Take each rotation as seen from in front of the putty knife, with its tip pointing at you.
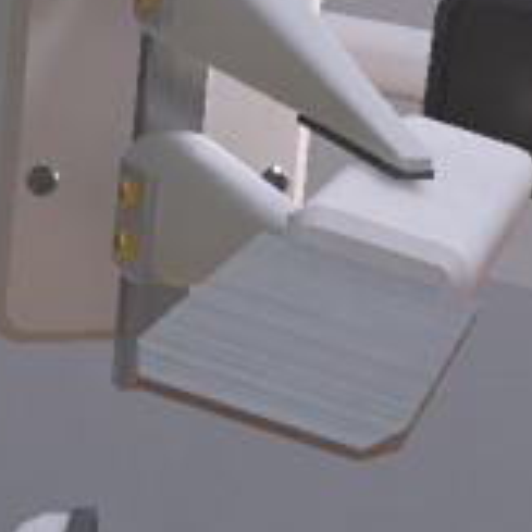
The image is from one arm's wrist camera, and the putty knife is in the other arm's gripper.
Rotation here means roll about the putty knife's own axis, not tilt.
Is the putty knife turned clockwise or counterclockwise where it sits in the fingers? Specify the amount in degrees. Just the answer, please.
clockwise, 12°
